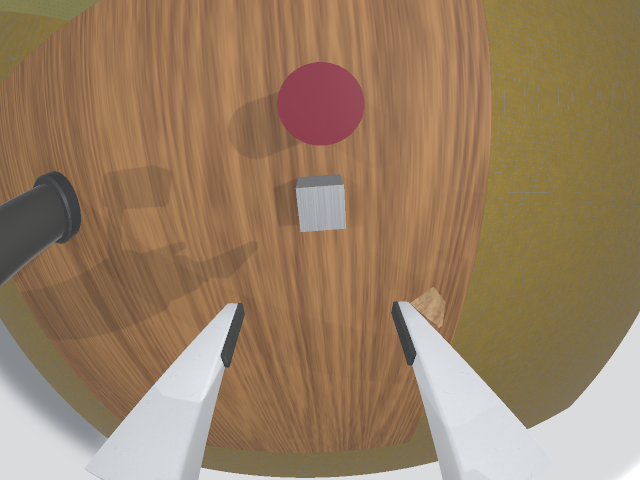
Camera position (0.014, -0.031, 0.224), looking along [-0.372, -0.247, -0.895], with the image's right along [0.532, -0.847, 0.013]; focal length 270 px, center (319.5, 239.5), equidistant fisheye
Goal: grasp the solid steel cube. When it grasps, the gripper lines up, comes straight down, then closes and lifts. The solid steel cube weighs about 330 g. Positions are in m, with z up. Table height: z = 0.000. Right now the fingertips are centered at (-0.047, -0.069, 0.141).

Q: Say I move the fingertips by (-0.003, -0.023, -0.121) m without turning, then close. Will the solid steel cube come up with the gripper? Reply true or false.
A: false

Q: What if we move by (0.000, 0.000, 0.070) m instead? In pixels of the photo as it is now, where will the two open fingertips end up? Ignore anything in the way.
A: (197, 479) and (443, 476)

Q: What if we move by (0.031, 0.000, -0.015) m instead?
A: (281, 235) and (427, 234)

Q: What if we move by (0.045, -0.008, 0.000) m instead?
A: (316, 233) and (476, 232)

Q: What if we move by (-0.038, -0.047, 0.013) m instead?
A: (298, 405) and (413, 397)

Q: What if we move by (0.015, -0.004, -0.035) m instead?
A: (278, 245) and (400, 244)

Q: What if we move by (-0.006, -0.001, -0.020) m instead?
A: (249, 289) and (376, 288)

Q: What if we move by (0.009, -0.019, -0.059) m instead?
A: (302, 246) and (402, 245)

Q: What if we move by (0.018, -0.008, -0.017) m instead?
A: (284, 264) and (419, 262)
